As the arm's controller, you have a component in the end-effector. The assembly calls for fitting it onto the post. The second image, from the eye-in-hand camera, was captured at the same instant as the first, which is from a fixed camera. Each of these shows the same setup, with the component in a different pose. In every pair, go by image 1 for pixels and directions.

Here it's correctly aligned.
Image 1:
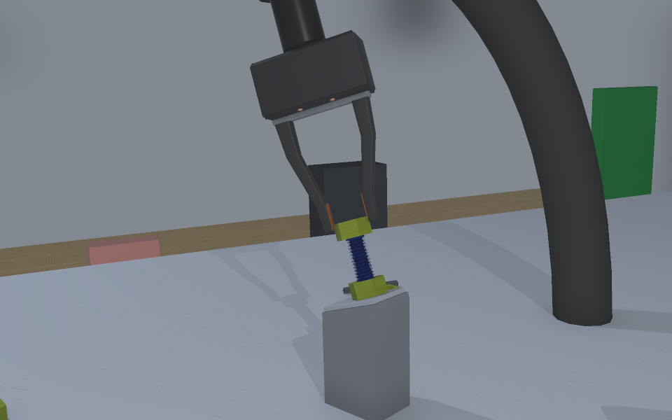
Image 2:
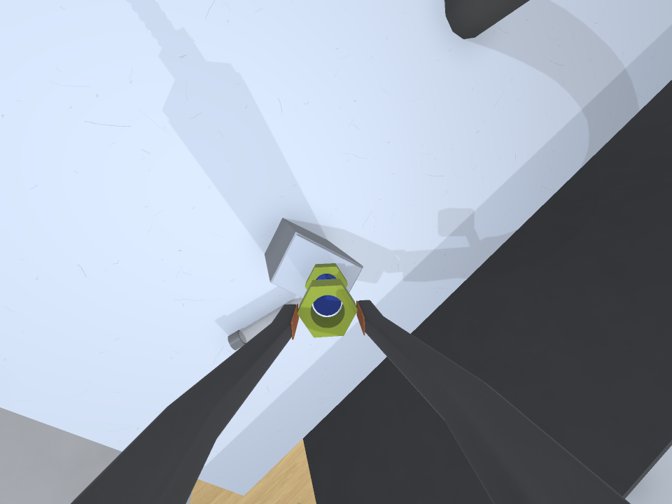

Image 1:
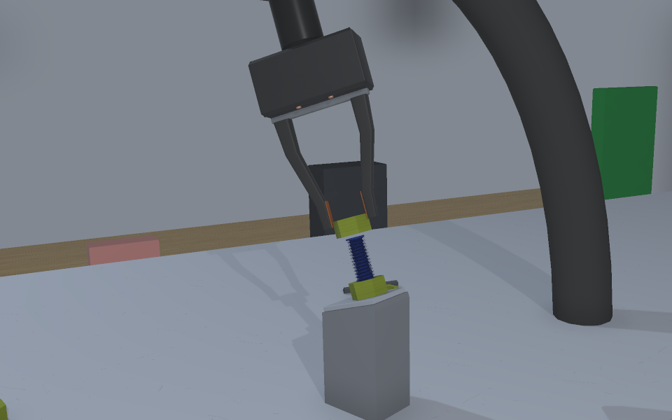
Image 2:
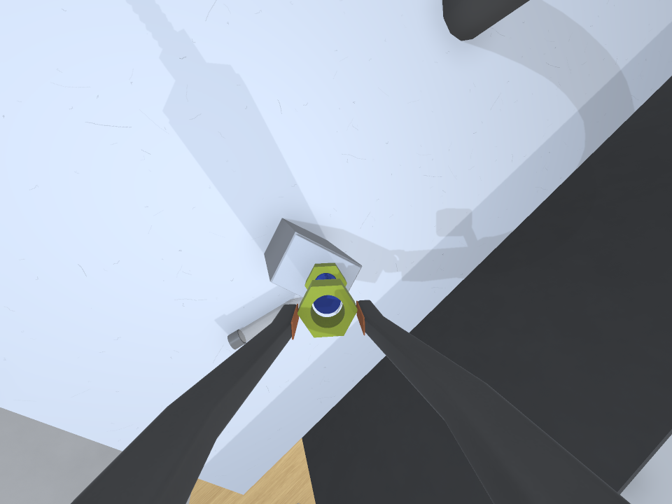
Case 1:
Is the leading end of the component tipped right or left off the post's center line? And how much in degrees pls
0°

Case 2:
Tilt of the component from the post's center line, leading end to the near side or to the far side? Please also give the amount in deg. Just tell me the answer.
0°
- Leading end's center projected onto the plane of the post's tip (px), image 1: (354, 237)
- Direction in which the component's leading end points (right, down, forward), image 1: [0.26, 0.97, -0.04]

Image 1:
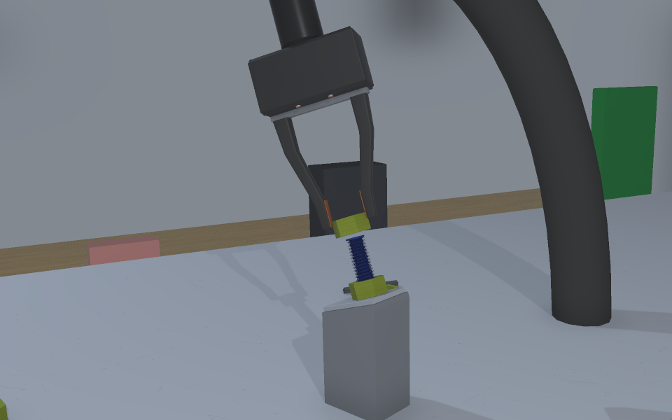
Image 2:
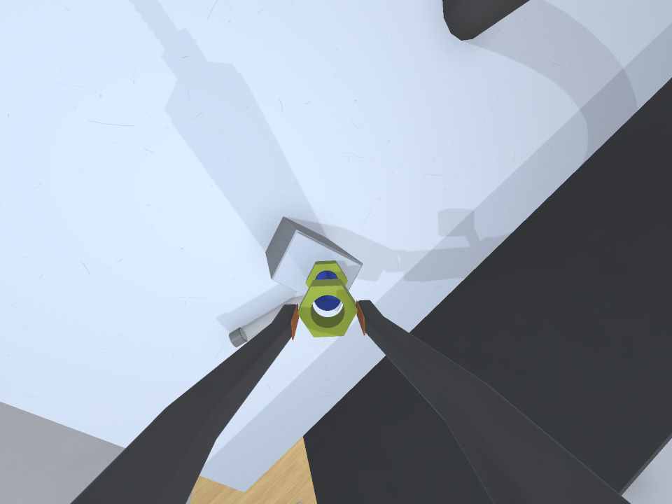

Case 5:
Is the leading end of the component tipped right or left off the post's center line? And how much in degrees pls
2° right

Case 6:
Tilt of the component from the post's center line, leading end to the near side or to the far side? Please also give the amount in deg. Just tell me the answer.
1° to the near side
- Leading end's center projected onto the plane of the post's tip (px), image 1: (354, 237)
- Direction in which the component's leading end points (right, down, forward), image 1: [0.28, 0.96, -0.04]

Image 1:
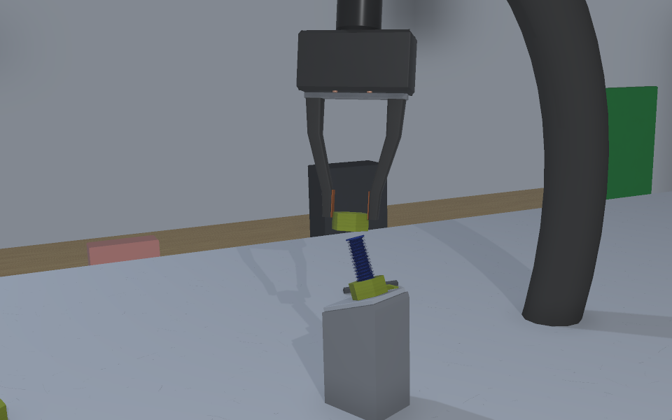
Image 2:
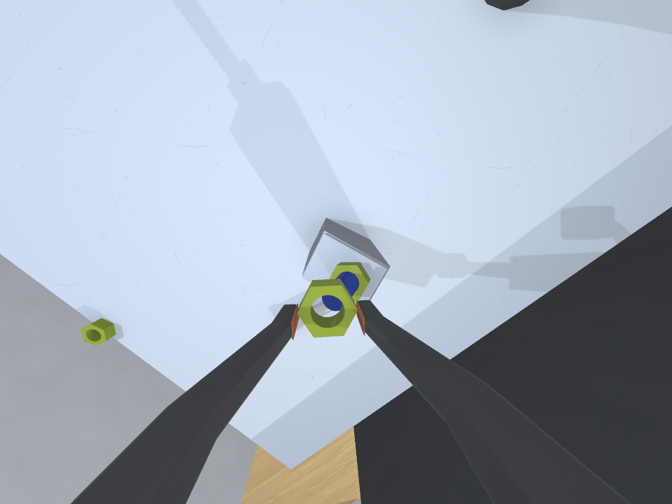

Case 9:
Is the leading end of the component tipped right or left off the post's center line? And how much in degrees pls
17° left

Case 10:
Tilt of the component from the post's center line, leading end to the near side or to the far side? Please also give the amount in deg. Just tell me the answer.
5° to the far side
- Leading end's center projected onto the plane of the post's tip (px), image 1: (352, 237)
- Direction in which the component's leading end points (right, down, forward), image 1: [-0.04, 1.00, 0.06]

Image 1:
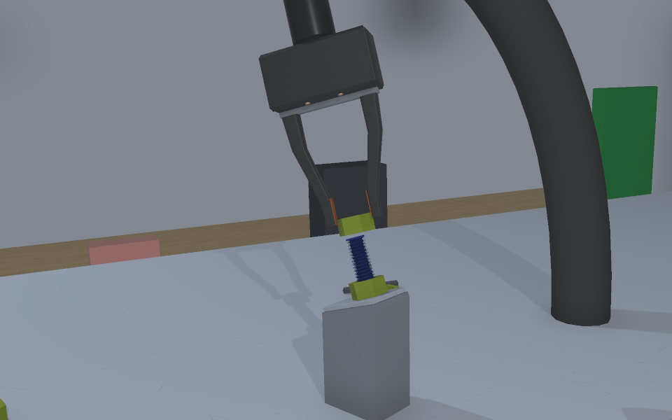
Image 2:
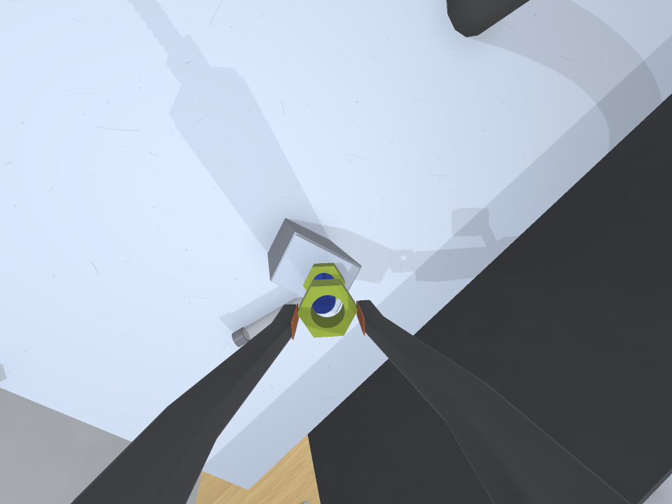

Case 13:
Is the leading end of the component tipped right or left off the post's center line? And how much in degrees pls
2° left

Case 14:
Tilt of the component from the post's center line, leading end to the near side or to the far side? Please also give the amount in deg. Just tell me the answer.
1° to the far side
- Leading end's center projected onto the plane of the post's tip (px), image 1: (358, 236)
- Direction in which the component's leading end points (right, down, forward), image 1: [0.22, 0.98, -0.02]
